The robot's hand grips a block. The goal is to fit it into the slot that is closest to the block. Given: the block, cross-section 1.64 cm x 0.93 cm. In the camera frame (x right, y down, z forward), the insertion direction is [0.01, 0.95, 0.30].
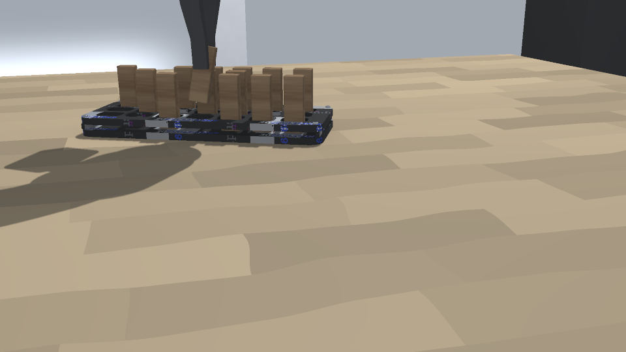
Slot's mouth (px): (200, 116)
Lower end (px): (199, 101)
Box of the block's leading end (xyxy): [188, 100, 209, 103]
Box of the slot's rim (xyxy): [185, 114, 214, 118]
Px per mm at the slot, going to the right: 1.2
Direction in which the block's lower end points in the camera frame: [-0.17, 0.97, 0.17]
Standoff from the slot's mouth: 13 mm
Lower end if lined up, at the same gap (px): (199, 102)
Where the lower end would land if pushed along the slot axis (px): (200, 116)
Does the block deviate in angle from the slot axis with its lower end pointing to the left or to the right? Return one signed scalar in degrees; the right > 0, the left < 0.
-11
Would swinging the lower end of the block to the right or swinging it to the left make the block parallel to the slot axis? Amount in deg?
11 deg right
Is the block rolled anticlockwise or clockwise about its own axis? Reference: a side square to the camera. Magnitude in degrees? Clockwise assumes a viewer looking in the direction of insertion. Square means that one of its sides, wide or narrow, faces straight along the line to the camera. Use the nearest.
18 deg clockwise
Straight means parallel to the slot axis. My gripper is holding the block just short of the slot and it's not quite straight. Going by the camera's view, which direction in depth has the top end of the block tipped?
Away from the camera
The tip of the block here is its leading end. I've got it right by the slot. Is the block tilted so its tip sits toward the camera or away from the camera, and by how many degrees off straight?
Tip toward the camera, 6°
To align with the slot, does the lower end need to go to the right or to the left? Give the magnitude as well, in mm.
0 mm
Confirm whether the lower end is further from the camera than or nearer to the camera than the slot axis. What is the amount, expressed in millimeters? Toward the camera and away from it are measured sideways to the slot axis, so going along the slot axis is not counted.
Can't tell exactly from this view: somewhere between 8 mm nearer and 10 mm further. I'd look again from closer, or from another side.
